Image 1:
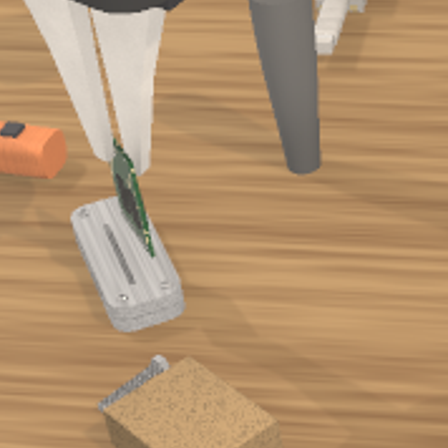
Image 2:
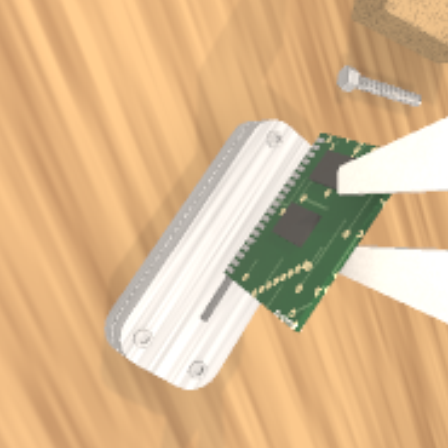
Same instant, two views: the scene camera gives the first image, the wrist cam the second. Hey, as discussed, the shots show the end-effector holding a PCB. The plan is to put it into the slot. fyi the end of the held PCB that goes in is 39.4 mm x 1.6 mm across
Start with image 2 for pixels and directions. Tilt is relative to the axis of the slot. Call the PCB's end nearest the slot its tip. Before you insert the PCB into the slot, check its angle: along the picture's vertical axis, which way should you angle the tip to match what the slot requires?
Down
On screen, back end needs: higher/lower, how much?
Higher, 9°
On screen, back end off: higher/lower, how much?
Lower, 9°
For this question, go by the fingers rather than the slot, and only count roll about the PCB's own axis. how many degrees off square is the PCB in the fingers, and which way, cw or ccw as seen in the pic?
32° cw
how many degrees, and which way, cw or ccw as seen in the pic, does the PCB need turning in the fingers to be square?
32° ccw
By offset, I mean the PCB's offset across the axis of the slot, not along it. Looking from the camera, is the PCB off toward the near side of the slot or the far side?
Near side
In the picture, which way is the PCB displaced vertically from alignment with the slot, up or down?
Up
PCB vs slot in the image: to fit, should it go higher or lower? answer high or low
low
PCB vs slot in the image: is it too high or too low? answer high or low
high
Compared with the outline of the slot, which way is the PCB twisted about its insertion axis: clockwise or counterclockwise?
It's twisted counterclockwise.
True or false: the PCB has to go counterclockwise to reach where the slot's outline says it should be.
False.
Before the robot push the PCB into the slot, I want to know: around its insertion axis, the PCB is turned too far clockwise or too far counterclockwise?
Too far counterclockwise
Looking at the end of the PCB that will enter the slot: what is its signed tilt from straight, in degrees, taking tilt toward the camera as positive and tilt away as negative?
-4°
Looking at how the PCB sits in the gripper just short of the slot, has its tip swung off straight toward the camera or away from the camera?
Its tip has swung 4° away from the camera.
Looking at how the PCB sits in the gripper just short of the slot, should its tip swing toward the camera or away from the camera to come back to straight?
Its tip should swing 4° toward the camera.
